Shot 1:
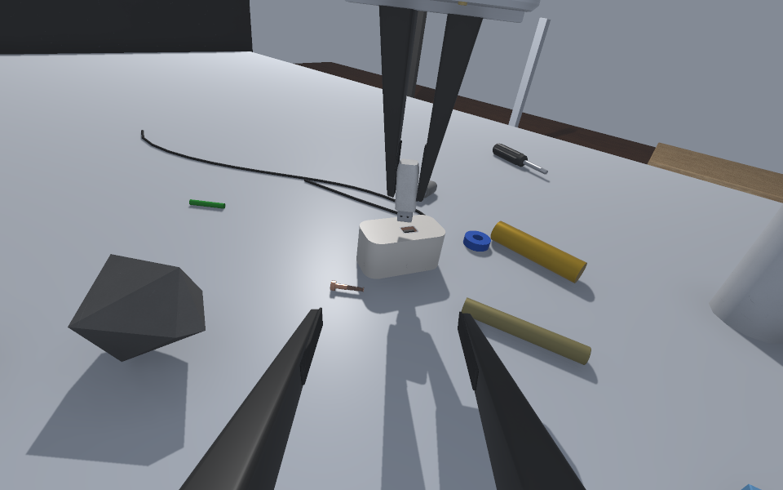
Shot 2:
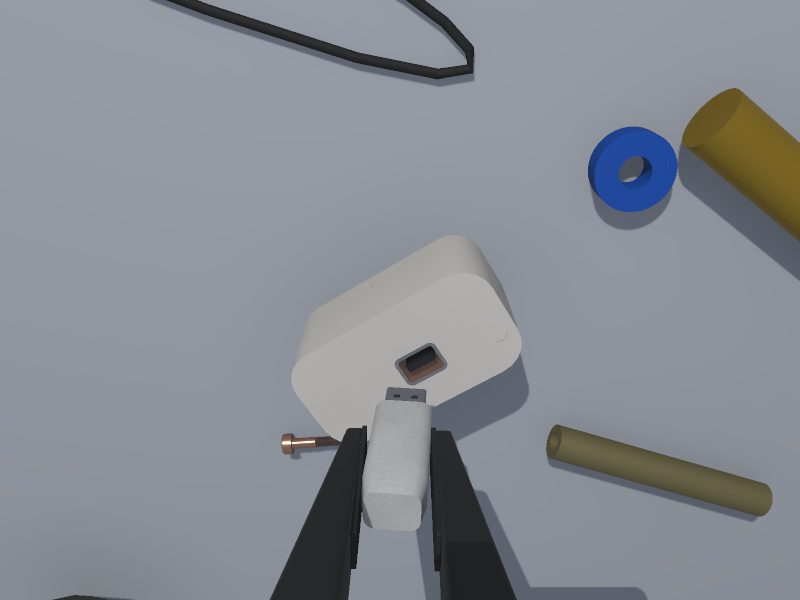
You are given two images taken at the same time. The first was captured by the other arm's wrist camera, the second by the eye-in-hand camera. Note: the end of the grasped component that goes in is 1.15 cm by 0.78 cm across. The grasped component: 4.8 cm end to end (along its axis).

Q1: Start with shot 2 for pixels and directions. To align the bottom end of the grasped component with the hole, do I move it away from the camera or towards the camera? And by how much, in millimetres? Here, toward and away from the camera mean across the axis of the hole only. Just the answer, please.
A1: towards, 5 mm

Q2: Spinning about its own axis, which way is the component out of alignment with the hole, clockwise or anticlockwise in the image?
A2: It's out clockwise.

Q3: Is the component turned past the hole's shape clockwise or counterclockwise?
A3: clockwise

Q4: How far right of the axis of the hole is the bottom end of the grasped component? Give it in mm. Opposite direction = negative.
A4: -5

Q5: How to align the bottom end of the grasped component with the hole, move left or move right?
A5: right

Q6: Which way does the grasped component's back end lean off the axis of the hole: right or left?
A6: left

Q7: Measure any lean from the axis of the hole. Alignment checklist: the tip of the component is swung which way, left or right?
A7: right
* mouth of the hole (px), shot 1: (408, 229)
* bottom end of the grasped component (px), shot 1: (404, 219)
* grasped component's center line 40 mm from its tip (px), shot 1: (408, 172)
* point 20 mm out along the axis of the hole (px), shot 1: (412, 208)
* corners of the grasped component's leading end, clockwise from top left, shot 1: (398, 216), (412, 218), (411, 222), (396, 221)
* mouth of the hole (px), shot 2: (421, 364)
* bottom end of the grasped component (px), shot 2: (406, 399)
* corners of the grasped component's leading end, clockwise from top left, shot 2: (387, 386), (426, 388), (425, 411), (386, 408)
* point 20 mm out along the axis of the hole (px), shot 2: (423, 400)
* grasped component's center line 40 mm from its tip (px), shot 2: (394, 489)
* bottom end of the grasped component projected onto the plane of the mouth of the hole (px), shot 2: (405, 379)
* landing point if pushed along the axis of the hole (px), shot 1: (402, 231)

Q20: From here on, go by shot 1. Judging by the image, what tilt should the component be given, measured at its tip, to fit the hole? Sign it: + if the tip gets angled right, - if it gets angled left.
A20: -5°

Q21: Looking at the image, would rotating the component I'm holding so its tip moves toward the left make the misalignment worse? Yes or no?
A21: No
